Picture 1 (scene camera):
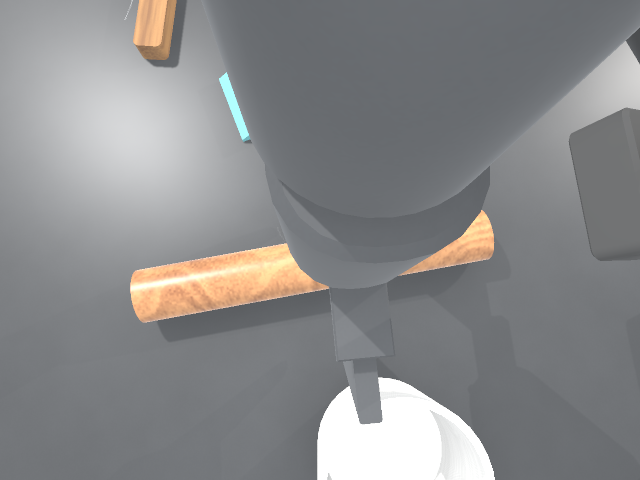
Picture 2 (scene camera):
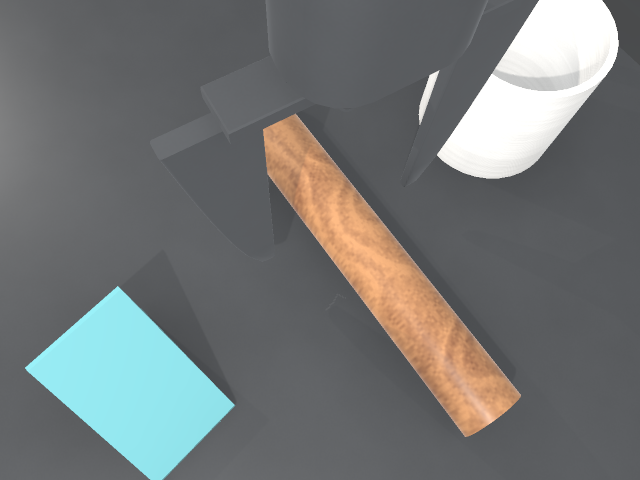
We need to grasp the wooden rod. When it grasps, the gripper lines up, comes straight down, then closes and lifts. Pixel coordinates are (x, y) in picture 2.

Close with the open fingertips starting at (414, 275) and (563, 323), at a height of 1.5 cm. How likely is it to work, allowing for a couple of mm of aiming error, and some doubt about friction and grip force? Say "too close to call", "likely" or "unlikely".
unlikely
